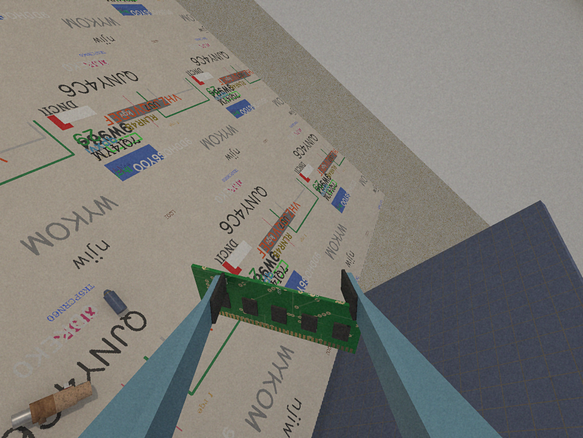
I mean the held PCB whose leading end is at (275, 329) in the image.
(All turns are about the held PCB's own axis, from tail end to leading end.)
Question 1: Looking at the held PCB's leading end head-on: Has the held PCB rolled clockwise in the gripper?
no
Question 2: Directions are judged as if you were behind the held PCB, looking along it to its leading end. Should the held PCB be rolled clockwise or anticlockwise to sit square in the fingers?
anticlockwise
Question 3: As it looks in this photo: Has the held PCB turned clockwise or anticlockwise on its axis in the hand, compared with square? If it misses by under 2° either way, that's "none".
clockwise
